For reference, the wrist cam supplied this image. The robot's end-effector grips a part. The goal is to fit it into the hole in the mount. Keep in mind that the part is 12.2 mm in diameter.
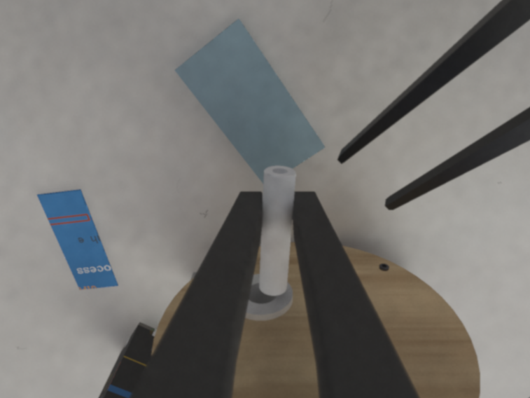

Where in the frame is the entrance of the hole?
x=261, y=292
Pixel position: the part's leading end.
x=273, y=286
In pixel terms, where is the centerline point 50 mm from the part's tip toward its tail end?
x=279, y=181
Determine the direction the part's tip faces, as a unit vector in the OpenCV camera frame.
[-0.06, 0.91, 0.41]
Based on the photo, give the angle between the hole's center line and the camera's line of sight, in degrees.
50°
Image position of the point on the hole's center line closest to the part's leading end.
x=261, y=287
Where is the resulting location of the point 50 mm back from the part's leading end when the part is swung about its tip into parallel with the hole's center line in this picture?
x=271, y=182
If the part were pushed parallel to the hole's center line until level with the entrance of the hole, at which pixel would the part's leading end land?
x=273, y=292
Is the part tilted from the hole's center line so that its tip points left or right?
left
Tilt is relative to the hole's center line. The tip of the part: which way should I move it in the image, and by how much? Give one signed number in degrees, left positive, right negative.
-3°
